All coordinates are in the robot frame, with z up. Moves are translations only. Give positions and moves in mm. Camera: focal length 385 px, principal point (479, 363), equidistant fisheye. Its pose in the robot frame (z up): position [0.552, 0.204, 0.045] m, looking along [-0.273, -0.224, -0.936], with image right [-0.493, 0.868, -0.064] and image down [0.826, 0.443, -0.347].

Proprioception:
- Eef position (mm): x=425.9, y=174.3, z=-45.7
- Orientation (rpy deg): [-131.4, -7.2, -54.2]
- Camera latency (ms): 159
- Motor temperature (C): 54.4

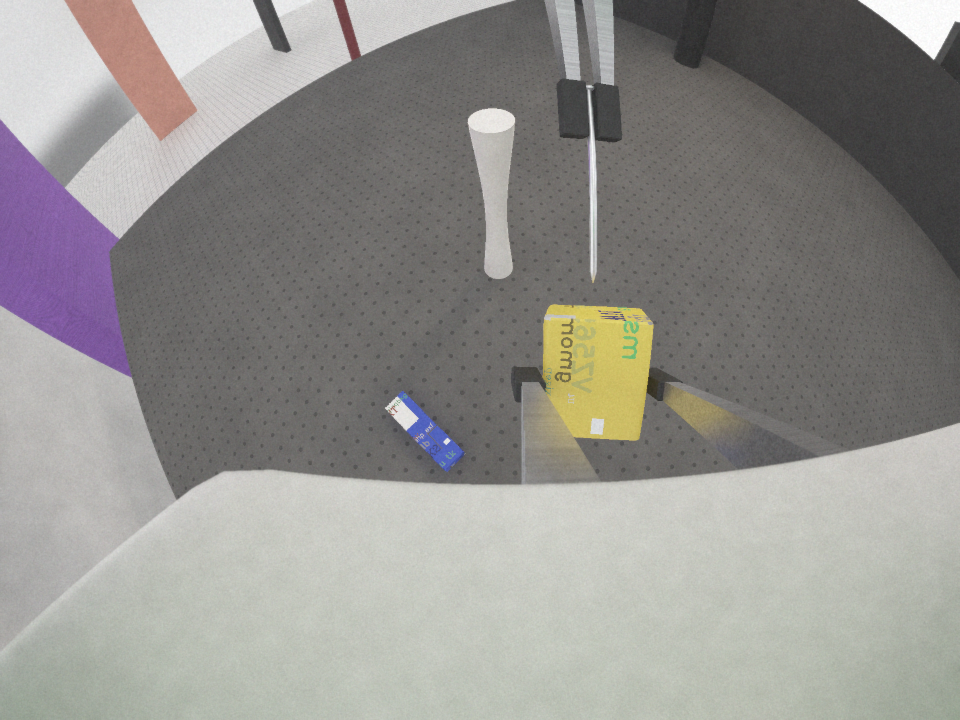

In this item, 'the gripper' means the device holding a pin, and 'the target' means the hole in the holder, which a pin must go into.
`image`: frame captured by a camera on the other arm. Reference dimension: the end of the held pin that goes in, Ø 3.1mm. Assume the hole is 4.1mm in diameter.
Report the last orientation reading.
[-131.4, -7.2, -54.2]
